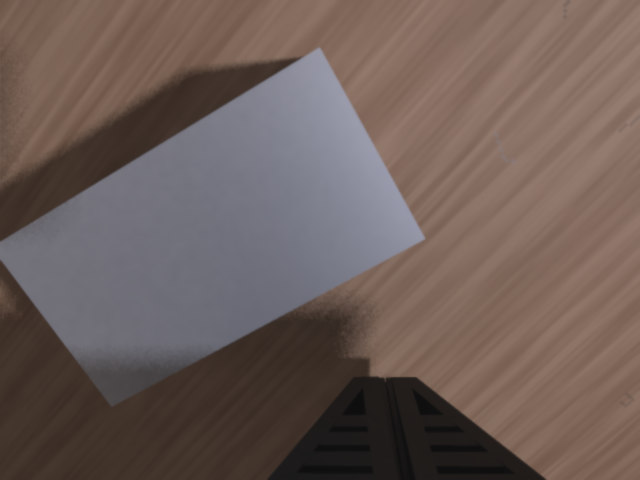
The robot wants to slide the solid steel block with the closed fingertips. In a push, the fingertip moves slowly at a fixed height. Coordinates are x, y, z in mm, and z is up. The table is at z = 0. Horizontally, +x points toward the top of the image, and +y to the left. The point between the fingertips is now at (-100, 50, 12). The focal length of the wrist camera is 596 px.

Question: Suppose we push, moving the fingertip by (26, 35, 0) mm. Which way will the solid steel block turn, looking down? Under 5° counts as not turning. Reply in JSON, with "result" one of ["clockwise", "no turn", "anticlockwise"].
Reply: {"result": "clockwise"}

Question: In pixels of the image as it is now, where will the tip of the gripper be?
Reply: (196, 267)

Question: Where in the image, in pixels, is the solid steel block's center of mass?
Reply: (227, 213)

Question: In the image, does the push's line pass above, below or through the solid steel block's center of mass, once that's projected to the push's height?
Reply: Below it

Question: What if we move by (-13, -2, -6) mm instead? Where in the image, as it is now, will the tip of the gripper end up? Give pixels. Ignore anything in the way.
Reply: (388, 438)

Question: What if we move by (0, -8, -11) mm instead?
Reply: (417, 367)
